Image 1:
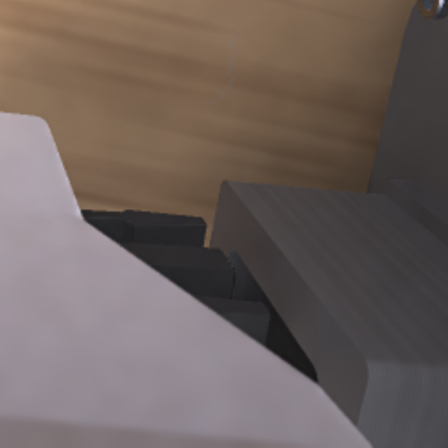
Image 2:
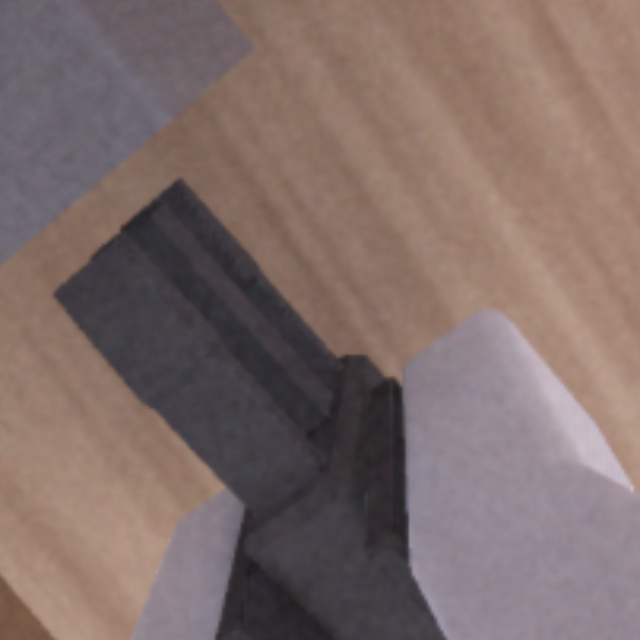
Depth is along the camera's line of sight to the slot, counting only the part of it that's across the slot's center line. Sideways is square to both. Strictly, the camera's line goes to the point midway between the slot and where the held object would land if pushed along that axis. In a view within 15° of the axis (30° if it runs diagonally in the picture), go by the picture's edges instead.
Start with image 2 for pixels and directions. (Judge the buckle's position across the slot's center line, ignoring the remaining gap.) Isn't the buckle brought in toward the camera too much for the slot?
No
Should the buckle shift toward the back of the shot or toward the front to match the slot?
Toward the front
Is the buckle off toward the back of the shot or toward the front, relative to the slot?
Toward the back
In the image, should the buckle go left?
No
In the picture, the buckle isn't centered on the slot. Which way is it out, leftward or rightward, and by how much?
Leftward, 3 mm
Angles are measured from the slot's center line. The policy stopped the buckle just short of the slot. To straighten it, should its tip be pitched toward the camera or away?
Its tip should be pitched toward the camera.
